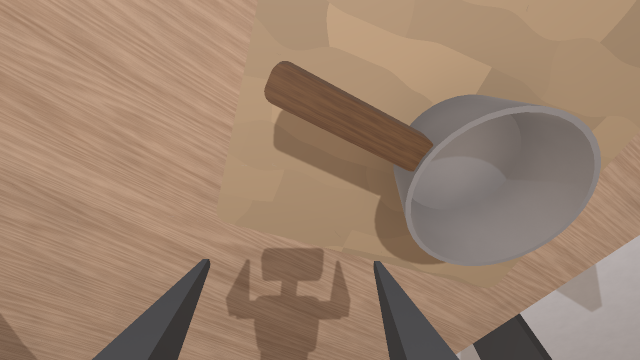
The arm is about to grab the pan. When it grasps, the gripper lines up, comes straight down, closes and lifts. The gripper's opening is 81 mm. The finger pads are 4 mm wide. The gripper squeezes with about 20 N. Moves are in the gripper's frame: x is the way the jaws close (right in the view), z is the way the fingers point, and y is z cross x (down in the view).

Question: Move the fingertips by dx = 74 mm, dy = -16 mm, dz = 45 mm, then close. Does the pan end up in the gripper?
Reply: No.

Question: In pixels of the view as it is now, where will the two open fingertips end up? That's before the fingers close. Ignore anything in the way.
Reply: (352, 188) and (483, 191)

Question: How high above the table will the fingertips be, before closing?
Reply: 64 mm
